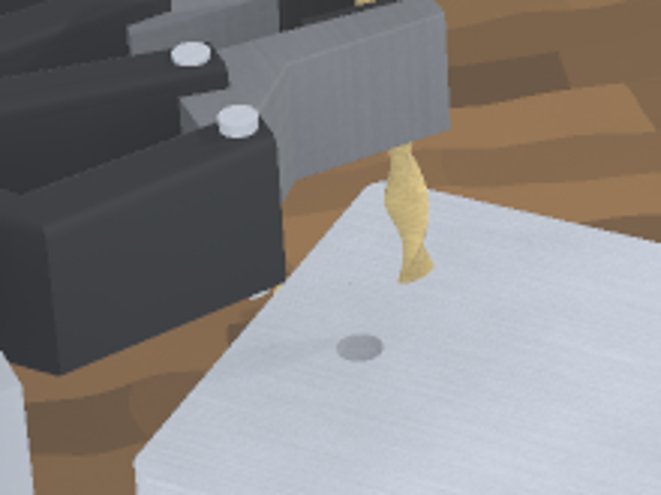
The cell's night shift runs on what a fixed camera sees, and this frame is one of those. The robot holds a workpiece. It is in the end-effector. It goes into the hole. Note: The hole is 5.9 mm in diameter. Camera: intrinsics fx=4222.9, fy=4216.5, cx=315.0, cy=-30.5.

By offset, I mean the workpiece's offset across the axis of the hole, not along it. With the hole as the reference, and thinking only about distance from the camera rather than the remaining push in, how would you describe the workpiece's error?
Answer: Further from the camera than the target
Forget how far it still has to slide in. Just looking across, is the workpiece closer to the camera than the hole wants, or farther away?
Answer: farther away
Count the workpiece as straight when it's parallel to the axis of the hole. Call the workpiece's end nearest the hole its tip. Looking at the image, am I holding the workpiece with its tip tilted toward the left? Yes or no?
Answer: No
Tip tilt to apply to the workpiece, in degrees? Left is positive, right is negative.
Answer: +4°
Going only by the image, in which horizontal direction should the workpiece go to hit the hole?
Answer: Leftward
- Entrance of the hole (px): (359, 347)
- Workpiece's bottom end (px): (416, 273)
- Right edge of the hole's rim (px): (383, 346)
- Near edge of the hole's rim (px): (360, 361)
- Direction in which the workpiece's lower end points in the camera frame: [0.12, 0.85, 0.52]
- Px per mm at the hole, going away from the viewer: 4.7
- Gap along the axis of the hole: 7.9 mm
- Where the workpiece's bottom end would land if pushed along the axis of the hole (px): (418, 325)
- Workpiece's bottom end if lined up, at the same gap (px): (356, 295)
